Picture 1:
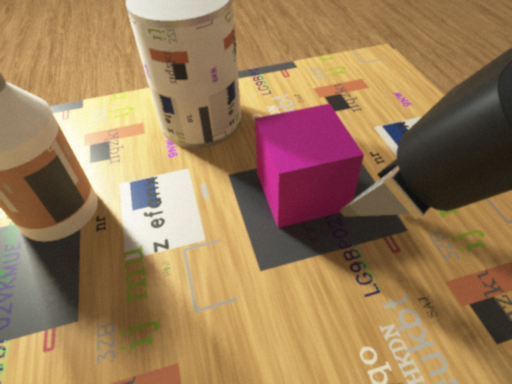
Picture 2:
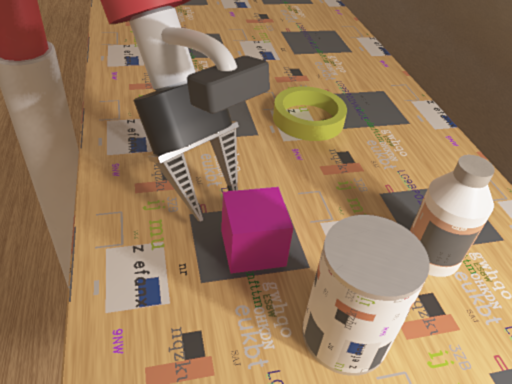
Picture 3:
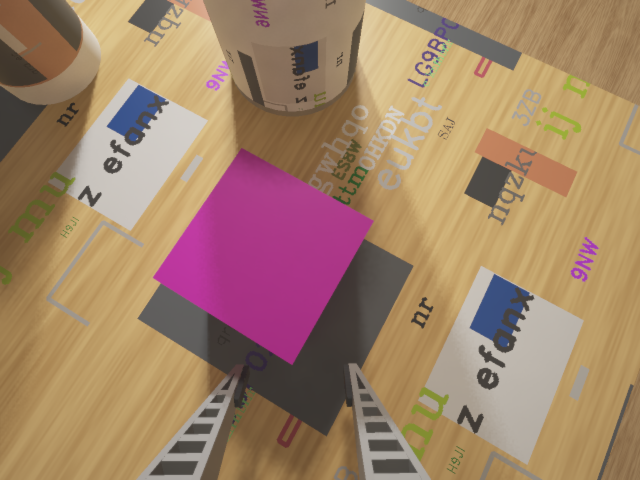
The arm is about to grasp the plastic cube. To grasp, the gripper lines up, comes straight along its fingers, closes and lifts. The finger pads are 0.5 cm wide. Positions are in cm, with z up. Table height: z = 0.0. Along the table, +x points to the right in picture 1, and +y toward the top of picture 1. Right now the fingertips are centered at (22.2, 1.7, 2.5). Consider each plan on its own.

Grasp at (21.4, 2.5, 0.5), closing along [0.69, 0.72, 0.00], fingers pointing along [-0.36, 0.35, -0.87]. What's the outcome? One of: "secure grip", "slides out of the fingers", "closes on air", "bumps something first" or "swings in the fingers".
slides out of the fingers

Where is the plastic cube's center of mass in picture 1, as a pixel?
(303, 165)

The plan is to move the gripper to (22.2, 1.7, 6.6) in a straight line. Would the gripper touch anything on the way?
No

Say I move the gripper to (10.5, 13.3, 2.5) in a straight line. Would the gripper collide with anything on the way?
Yes

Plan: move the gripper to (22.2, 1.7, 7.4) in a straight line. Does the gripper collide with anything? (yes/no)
no

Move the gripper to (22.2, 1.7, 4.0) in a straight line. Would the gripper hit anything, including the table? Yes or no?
No
